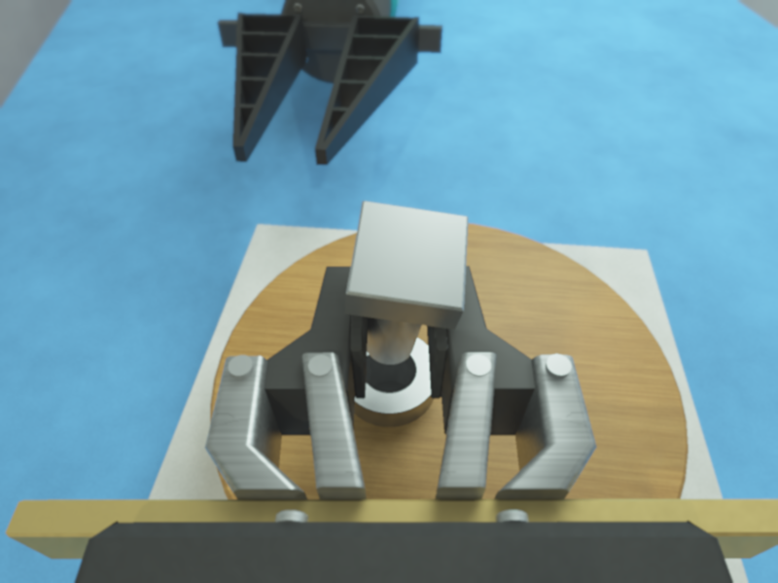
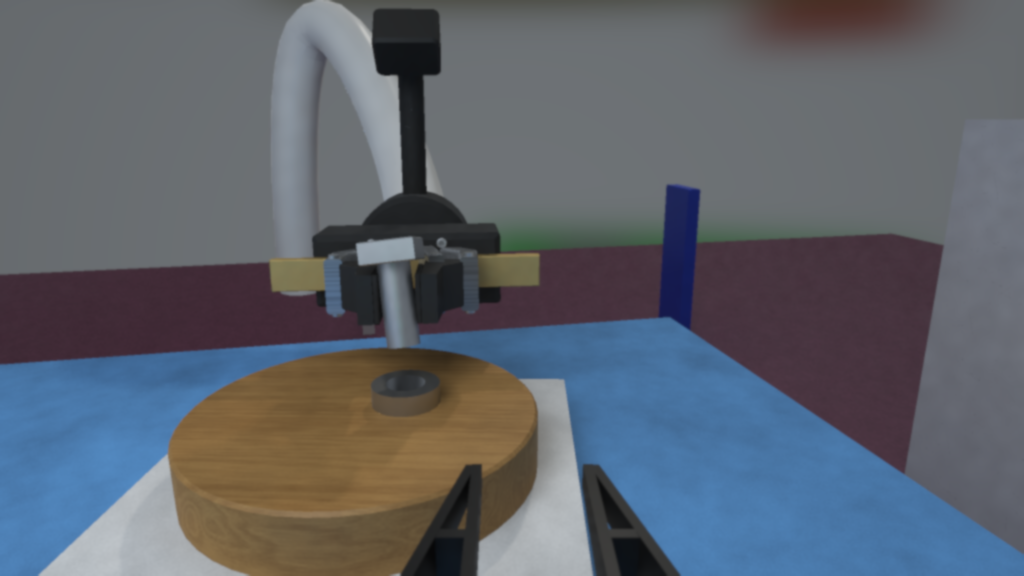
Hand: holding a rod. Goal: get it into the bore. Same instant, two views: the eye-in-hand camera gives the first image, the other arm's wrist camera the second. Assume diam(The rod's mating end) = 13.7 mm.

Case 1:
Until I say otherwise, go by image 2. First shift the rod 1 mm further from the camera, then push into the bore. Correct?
No. That move goes the wrong way. Tilt the rod's tail end 5° to the right and 13° nearer to the camera, pivoting on its tip. Move the rod 1 mm nearer to the camera. Then push it straight in.
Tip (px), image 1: [389, 340]
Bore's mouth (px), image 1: [389, 369]
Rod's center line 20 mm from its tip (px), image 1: [397, 306]
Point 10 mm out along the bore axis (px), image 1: [389, 349]
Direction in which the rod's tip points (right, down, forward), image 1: [-0.10, 0.48, 0.87]
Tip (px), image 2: [403, 345]
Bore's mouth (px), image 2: [405, 382]
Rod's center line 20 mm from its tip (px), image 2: [397, 297]
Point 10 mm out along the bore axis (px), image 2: [404, 360]
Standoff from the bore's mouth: 16 mm
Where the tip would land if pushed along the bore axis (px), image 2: [405, 381]
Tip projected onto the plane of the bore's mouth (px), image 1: [389, 373]
